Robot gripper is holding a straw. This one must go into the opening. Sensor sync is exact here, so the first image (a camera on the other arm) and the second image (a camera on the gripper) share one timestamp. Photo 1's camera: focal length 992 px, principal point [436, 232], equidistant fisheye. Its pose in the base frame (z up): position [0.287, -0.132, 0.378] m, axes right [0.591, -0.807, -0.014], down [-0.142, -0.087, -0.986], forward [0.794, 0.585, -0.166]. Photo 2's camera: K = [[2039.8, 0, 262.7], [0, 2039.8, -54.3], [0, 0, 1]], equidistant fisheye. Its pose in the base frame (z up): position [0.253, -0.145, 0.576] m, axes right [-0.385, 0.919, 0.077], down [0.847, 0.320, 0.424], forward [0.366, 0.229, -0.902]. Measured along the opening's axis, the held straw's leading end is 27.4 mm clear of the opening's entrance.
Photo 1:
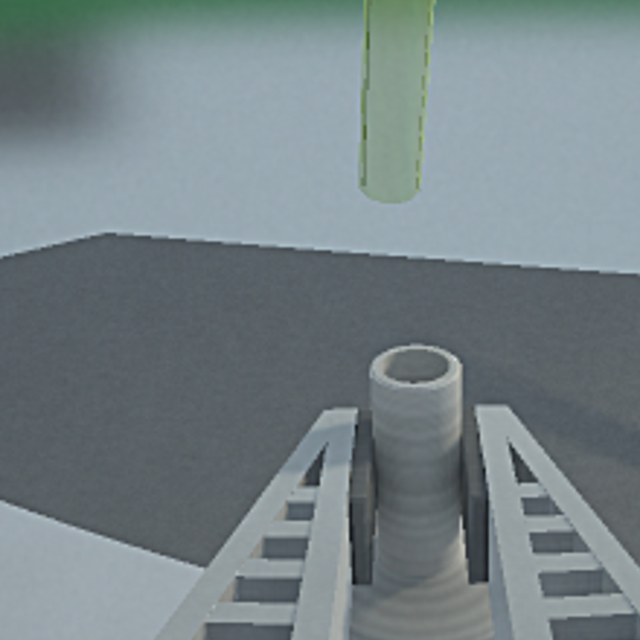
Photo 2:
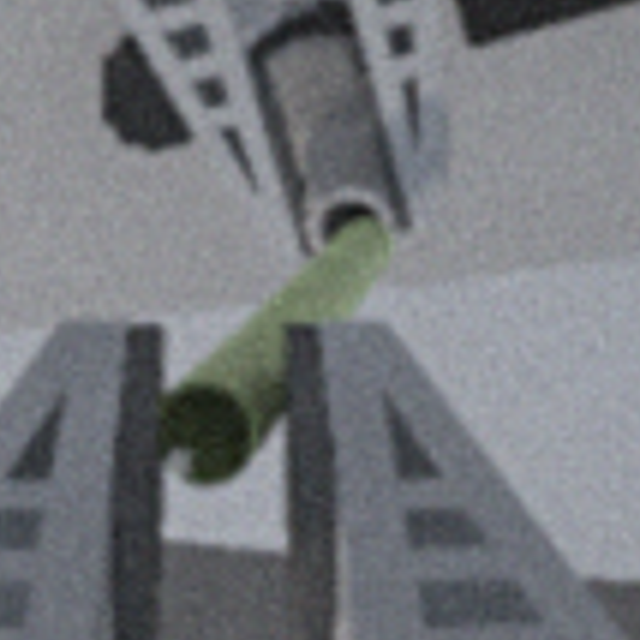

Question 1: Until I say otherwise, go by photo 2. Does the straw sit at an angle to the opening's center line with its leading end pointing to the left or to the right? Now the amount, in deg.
right, 5 deg

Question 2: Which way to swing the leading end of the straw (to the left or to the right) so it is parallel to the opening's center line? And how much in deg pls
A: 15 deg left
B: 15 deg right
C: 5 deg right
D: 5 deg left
D

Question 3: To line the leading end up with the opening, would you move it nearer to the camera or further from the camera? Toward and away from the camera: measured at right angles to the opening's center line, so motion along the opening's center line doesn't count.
further

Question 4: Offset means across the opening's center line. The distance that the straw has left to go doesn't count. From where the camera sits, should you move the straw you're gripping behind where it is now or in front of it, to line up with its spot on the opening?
Behind

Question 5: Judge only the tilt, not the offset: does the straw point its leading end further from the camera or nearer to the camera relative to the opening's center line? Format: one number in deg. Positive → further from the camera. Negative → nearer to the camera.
+17

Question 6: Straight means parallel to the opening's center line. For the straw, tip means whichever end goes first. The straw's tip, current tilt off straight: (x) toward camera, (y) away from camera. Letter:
y
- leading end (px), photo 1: [389, 184]
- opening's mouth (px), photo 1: [415, 365]
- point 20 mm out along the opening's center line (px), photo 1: [412, 220]
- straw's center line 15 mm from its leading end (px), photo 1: [395, 66]
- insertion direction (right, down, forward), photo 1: [0.01, 0.93, 0.38]
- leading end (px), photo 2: [367, 245]
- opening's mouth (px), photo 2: [351, 229]
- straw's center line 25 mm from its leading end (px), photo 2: [350, 265]
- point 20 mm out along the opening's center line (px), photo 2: [360, 284]
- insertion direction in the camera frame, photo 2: [-0.02, -0.22, 0.97]
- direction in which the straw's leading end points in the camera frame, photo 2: [0.13, 0.06, 0.99]
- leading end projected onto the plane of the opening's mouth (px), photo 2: [353, 172]
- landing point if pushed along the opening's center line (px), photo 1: [396, 398]
